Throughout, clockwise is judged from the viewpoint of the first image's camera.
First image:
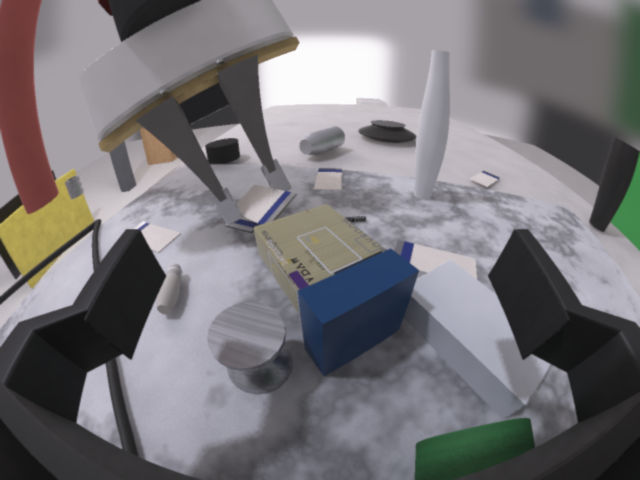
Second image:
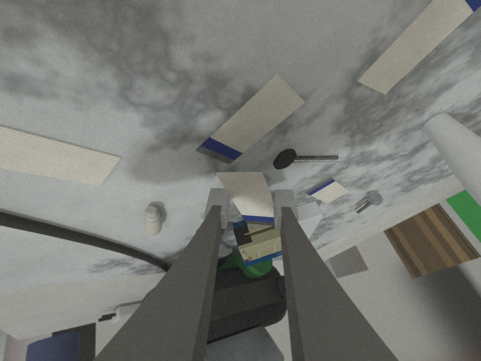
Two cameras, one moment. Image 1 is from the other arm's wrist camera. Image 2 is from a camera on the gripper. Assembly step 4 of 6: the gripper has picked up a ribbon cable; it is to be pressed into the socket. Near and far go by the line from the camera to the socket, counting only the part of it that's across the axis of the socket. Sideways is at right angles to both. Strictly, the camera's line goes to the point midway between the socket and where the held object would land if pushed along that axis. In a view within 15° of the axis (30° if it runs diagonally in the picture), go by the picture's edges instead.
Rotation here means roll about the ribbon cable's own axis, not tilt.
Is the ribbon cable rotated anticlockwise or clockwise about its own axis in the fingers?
Anticlockwise
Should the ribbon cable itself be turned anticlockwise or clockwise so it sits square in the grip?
Clockwise
